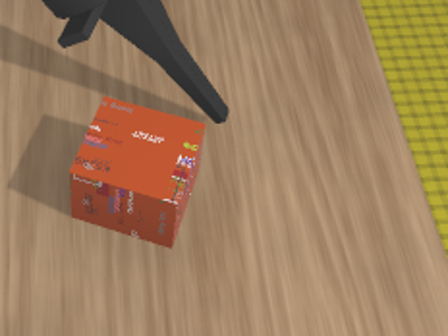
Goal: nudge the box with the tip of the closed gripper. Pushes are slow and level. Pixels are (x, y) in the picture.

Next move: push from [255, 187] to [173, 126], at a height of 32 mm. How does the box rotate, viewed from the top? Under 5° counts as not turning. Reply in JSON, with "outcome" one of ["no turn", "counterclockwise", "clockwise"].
{"outcome": "counterclockwise"}
